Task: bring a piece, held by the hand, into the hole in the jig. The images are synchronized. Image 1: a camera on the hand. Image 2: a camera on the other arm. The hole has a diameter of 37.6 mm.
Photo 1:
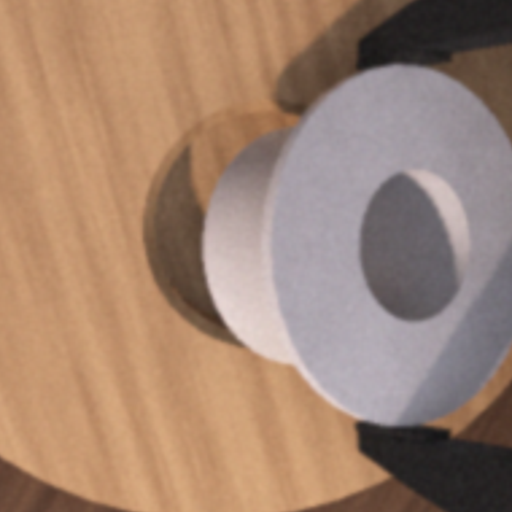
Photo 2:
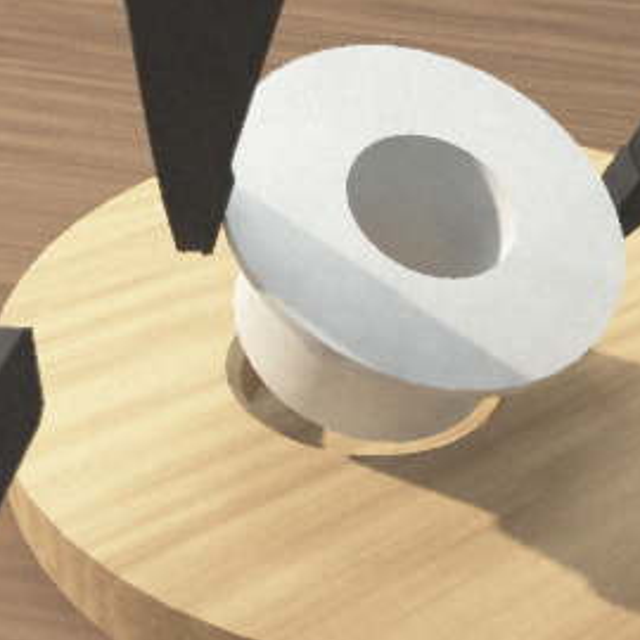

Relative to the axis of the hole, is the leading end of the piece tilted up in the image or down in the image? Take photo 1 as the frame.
Down
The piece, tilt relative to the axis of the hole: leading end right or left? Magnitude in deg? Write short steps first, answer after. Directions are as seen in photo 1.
Leading end at [303, 245]
20 mm back along its center line: [389, 245]
If it were straight, that would be at [334, 266]
The difference has a component of 58.8 px right
At about 6.83 px/mm, that's 58.8 / 6.83 = 8.6 mm
Its tail end leans asin(8.6 / 20) = 25° that way, so its leading end points left
Answer: 25 deg left
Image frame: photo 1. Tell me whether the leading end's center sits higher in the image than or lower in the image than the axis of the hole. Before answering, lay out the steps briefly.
Leading end at [303, 245], hole at [268, 226]
Gap along the axis ≈ 9.8 mm
Pushed straight in, it lands at [290, 236]
Its miss has a component of 11.2 px down in the image
Scale that way ≈ 6.01 px/mm
Offset = 11.2 / 6.01 = 1.9 mm
Answer: Lower
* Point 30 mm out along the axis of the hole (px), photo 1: [309, 254]
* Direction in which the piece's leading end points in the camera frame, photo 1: [-0.60, -0.01, 0.80]
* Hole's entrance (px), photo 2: [373, 359]
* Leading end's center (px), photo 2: [371, 319]
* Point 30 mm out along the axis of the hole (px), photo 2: [378, 171]
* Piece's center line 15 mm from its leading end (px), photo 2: [405, 256]
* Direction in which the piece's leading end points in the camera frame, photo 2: [-0.34, 0.51, 0.79]
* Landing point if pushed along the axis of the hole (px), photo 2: [370, 377]
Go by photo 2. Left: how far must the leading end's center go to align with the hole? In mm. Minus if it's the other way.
-0.4
